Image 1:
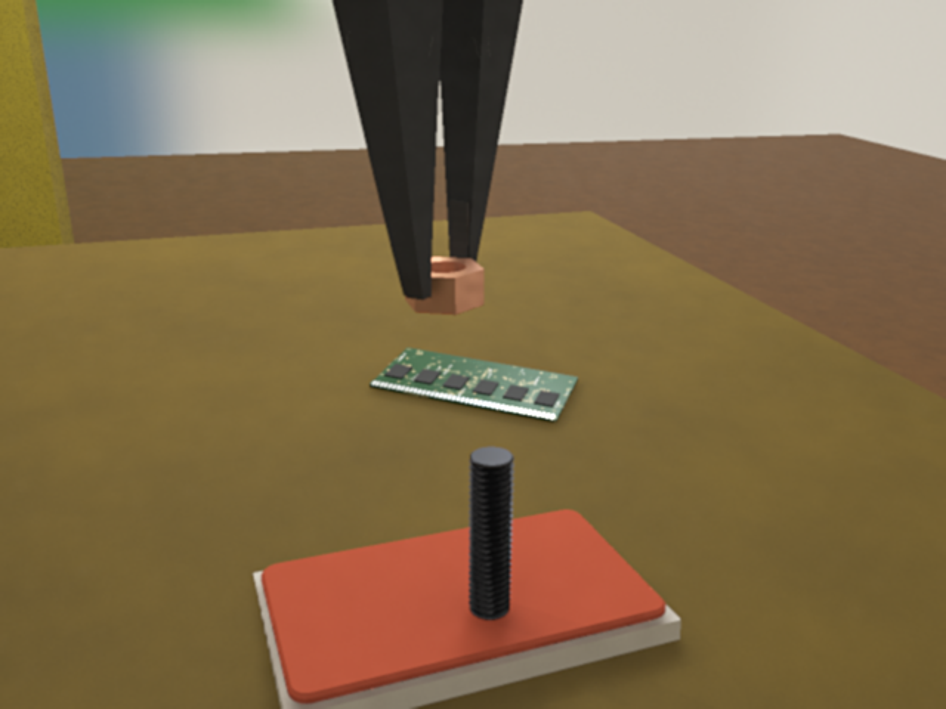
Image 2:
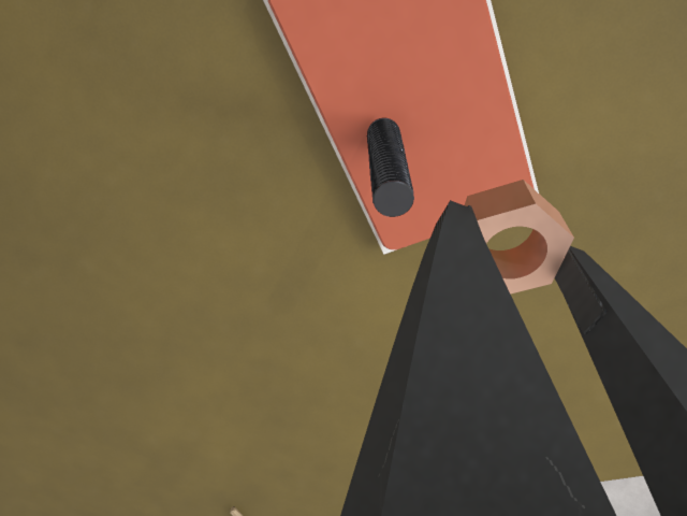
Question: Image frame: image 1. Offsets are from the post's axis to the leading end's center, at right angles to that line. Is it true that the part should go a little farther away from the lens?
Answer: No
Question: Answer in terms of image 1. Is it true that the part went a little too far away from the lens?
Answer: Yes
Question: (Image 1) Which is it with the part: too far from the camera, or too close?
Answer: Too far from the camera, 20 mm.
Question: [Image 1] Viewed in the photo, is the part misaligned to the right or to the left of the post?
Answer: Left
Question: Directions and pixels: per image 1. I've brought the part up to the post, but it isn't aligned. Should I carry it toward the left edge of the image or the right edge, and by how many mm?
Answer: The right edge, 13 mm
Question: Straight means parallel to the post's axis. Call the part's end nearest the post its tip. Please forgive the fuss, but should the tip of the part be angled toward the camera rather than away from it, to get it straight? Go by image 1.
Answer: Yes
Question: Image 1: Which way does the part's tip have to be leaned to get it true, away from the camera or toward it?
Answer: Toward
